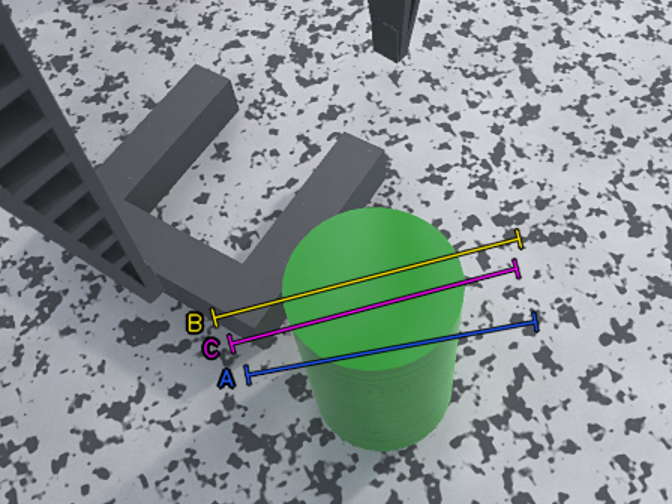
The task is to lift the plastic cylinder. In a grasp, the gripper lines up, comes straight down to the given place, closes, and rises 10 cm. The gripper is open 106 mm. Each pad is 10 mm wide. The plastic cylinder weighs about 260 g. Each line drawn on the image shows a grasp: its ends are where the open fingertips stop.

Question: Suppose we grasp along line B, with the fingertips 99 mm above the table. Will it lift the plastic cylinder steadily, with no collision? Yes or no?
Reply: No
